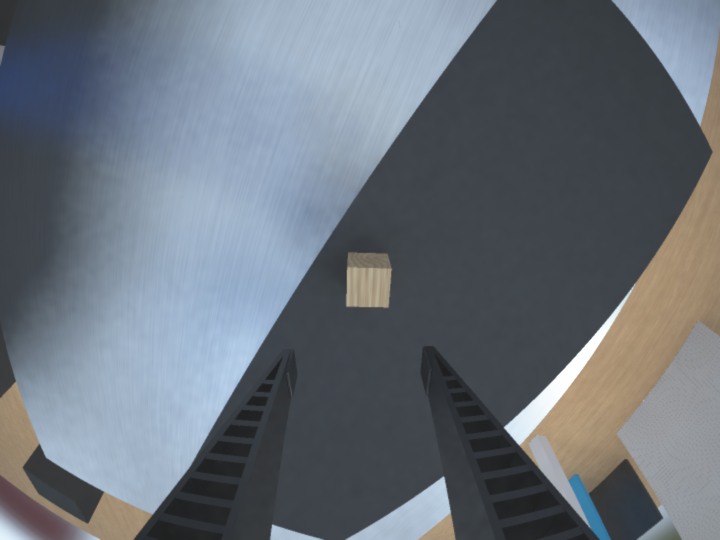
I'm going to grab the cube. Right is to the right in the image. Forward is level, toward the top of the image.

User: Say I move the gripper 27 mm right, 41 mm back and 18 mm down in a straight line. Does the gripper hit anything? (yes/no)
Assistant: no
